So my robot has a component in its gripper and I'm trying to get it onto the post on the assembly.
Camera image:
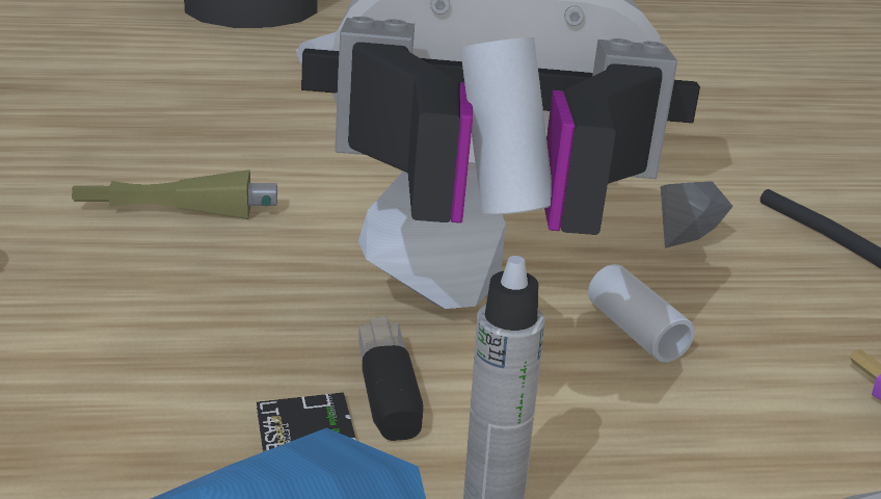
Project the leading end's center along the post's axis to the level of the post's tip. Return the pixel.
(514, 243)
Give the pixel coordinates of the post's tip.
(516, 259)
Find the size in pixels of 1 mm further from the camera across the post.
2.4
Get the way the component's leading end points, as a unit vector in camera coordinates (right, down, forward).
[0.13, 0.98, 0.13]
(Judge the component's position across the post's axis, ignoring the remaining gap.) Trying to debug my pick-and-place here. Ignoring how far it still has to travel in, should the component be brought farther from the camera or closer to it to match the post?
Closer
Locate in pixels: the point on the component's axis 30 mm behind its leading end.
(499, 64)
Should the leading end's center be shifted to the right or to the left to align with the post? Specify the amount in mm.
Right, 0.6 mm
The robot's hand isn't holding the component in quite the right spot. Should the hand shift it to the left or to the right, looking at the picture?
It should shift it to the right.
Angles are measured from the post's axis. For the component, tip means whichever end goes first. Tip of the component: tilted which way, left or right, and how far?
12° to the right
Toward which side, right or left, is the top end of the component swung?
left
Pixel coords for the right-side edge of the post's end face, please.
(524, 260)
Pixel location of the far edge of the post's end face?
(516, 255)
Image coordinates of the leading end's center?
(518, 209)
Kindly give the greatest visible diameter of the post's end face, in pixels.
16 px
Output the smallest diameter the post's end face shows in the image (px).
8 px
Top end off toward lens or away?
away
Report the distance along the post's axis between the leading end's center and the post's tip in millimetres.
8.1 mm
